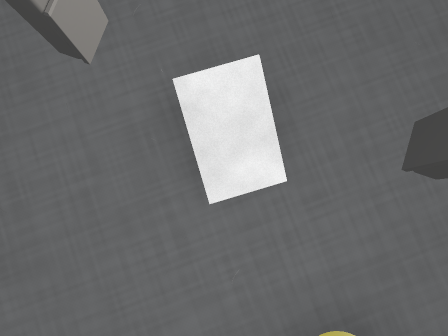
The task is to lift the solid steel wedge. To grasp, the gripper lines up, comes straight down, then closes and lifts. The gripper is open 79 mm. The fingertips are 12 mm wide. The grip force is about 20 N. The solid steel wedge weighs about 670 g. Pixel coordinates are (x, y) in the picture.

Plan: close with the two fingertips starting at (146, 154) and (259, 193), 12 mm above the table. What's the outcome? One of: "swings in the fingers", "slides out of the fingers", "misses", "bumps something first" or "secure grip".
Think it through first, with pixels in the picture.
Way in: clear.
The fingers overlap it by 3 mm from their tips.
They meet a corner or a slope.
That's too steep for friction to hold.
Answer: slides out of the fingers
